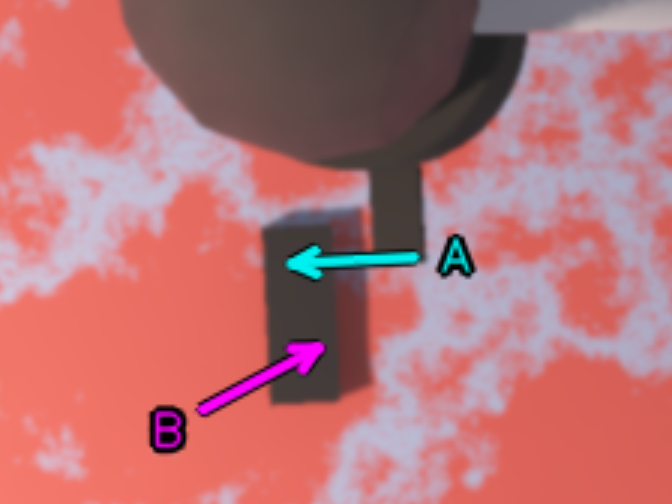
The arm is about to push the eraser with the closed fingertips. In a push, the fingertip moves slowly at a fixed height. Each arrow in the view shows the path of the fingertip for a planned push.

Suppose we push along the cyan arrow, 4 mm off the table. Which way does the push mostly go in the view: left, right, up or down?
left

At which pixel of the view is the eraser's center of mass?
(300, 313)

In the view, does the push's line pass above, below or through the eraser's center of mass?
Above it

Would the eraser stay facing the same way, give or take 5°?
No.
